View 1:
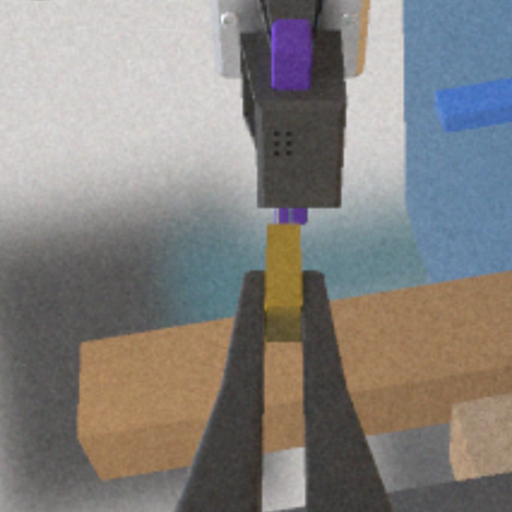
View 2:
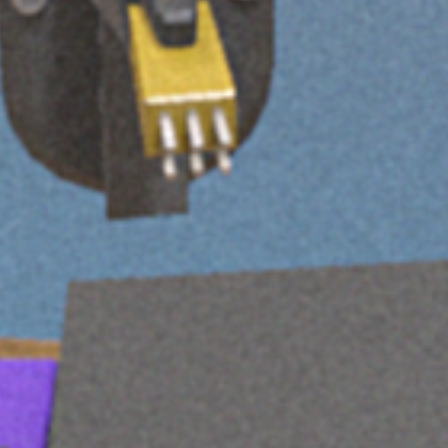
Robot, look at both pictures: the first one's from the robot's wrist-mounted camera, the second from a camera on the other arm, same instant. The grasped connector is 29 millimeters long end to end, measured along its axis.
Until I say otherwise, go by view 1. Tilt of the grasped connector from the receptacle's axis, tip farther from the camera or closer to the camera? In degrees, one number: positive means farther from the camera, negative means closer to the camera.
+5
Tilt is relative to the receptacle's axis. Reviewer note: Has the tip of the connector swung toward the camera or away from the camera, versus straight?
The tip has swung 5° away from the camera.
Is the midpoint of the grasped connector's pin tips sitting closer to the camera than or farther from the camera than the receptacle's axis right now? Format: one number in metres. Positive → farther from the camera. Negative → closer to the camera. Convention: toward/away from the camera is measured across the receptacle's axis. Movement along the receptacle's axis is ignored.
+0.0002
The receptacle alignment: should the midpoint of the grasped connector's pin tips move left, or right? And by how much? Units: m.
Left, 0.0001 m
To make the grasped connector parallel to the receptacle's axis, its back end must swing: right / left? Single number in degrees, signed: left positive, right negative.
0
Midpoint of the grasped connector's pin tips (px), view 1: (283, 220)
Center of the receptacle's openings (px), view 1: (283, 143)
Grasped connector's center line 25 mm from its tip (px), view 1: (283, 307)
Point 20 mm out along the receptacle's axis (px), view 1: (283, 205)
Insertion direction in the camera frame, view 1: [0.00, -0.72, 0.70]
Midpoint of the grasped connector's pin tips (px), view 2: (198, 161)
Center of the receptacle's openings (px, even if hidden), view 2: (205, 330)
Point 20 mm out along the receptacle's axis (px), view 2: (198, 183)
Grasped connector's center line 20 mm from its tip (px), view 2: (177, 64)
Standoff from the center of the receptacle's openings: 0.0239 m
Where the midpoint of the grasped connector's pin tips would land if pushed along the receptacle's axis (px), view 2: (207, 330)
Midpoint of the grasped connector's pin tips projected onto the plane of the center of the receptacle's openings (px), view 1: (283, 144)
